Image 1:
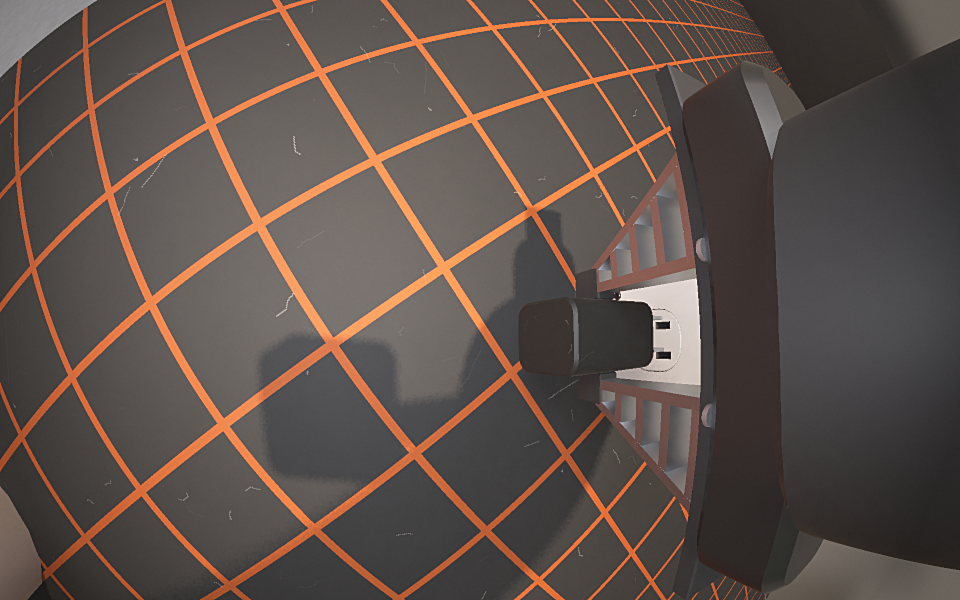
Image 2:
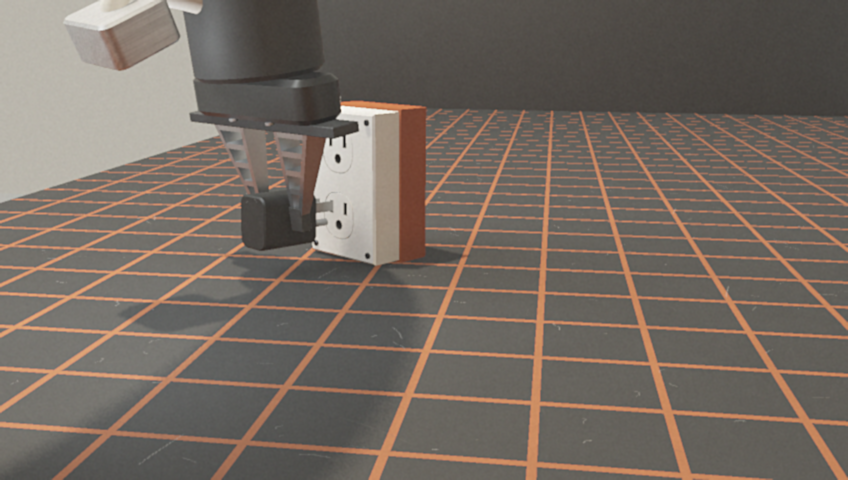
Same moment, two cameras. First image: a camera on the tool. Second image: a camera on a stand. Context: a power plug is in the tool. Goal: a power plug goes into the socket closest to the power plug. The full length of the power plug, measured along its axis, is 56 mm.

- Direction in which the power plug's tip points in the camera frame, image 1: [0.90, 0.04, 0.44]
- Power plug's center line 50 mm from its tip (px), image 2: (260, 221)
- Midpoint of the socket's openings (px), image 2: (338, 215)
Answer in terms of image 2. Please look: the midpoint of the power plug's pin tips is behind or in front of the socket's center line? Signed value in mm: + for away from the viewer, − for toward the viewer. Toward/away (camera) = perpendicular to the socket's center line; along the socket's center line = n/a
2.2
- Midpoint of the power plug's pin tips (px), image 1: (648, 334)
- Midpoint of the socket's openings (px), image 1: (653, 340)
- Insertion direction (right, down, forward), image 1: [0.91, 0.02, 0.42]
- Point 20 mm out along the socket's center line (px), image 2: (314, 220)
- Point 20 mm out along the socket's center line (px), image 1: (624, 343)
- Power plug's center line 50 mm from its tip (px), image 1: (556, 337)
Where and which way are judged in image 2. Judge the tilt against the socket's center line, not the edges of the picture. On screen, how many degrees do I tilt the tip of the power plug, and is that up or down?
2°, up
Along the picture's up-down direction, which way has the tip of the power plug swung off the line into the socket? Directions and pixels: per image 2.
Downward
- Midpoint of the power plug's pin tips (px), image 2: (326, 212)
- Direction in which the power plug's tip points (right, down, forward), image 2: [0.69, -0.13, 0.71]
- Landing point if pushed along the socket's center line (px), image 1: (658, 333)
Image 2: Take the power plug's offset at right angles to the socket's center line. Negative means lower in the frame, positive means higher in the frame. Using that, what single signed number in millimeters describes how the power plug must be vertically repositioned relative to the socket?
-3.4 mm
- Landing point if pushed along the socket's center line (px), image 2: (335, 210)
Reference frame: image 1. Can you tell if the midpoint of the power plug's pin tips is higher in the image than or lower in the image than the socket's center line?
Higher
